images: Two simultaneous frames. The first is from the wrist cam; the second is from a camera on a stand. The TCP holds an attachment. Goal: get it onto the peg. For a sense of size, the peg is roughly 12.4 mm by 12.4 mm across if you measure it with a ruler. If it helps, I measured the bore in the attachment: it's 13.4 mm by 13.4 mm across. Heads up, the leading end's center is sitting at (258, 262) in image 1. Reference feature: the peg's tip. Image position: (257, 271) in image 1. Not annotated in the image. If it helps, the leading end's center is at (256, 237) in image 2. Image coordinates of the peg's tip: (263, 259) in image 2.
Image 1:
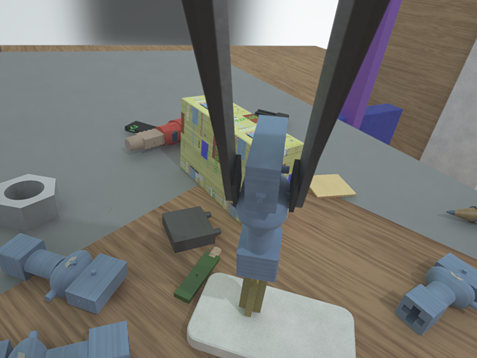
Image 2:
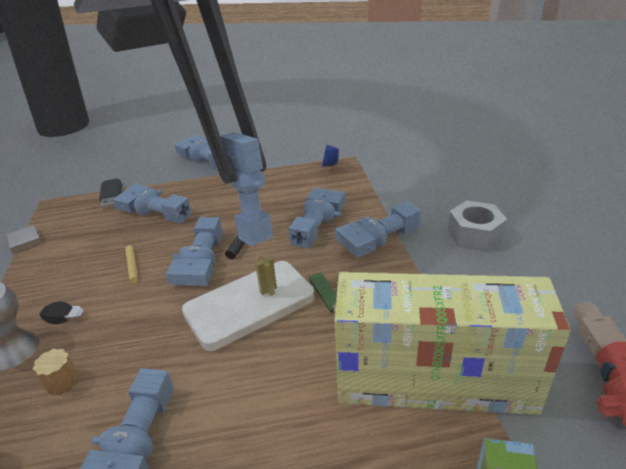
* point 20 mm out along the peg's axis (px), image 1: (263, 242)
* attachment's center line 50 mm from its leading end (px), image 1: (265, 184)
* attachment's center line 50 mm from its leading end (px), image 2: (243, 168)
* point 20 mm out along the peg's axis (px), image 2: (260, 235)
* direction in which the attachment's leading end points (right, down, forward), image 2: [0.11, 0.89, 0.44]
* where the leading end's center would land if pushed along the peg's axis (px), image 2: (258, 253)
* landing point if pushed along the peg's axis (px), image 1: (254, 282)
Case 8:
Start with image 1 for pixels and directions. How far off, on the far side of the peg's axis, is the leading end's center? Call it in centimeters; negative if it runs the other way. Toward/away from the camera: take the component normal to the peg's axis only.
-0.76
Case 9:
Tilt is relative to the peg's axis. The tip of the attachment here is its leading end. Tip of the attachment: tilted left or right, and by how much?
Right by 3.8°
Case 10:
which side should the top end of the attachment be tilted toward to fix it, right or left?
right
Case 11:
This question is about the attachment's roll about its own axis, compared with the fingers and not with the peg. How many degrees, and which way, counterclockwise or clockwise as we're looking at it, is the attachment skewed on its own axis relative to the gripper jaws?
3.7 degrees clockwise
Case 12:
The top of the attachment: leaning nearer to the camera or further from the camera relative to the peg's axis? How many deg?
nearer, 10.3°
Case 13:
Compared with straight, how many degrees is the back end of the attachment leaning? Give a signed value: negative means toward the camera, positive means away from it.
-10.3°
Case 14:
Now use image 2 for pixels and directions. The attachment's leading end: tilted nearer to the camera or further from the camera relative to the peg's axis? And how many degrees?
nearer, 10.9°
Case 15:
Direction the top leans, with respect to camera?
Away from the camera.
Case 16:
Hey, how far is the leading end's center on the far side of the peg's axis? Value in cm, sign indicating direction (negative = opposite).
0.70
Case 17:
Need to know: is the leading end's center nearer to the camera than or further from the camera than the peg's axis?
further
